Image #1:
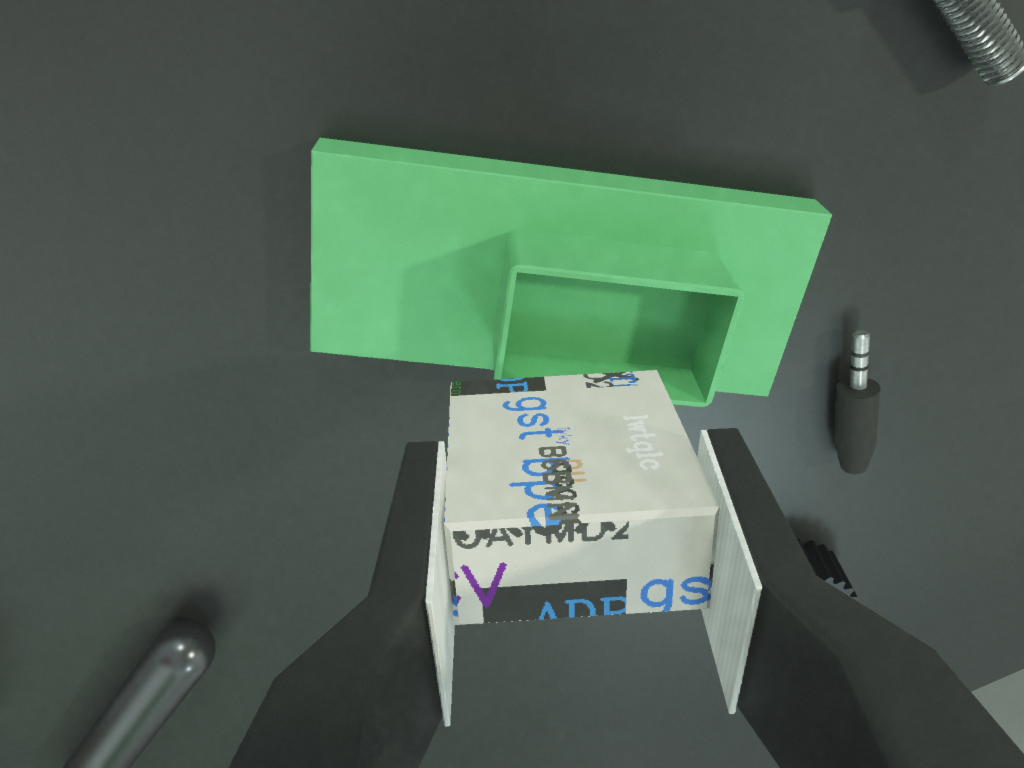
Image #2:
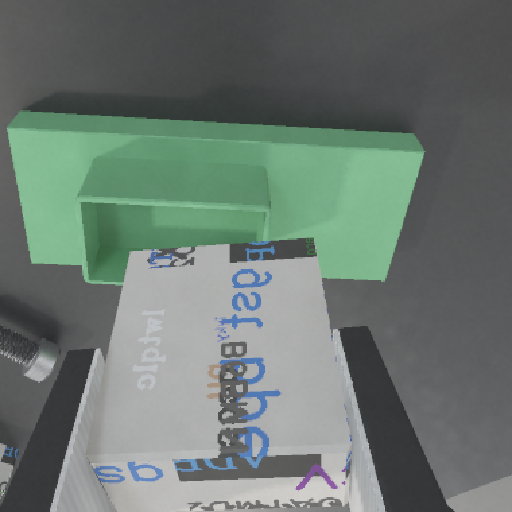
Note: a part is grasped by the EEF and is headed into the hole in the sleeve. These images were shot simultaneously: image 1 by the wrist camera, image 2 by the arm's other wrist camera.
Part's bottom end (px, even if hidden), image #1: (554, 417)
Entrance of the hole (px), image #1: (616, 341)
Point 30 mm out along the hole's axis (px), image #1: (645, 437)
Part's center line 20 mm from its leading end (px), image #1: (567, 486)
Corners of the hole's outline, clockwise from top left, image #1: (516, 272), (738, 296), (705, 402), (500, 383)
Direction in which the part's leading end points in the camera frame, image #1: [-0.05, -0.46, 0.89]
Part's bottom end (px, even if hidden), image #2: (226, 273)
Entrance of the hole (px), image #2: (173, 247)
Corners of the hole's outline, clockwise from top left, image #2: (80, 201), (266, 211), (256, 288), (88, 280)
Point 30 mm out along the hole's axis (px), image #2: (158, 357)
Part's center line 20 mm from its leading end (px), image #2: (224, 364)
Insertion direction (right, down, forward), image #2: [0.01, -0.54, 0.84]
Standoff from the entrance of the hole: 16 mm
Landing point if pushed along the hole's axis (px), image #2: (226, 223)
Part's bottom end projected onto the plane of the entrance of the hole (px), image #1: (547, 370)

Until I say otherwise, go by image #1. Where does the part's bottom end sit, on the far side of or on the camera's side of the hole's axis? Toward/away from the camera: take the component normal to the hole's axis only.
Far side

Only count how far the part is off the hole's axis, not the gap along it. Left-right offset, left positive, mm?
13 mm

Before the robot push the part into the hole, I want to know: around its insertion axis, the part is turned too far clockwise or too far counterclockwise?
Too far counterclockwise

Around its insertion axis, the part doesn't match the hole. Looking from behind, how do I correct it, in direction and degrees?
Clockwise by 10°

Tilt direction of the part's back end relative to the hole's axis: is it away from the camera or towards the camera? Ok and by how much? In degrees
4° towards

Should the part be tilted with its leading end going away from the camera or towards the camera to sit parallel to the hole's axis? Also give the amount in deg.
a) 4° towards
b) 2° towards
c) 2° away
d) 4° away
a

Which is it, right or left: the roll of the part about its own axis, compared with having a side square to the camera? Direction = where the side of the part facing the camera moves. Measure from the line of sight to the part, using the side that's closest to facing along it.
Right

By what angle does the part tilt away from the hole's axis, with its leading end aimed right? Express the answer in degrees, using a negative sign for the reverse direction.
-2

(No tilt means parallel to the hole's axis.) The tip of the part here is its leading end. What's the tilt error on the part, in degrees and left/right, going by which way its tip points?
2° left
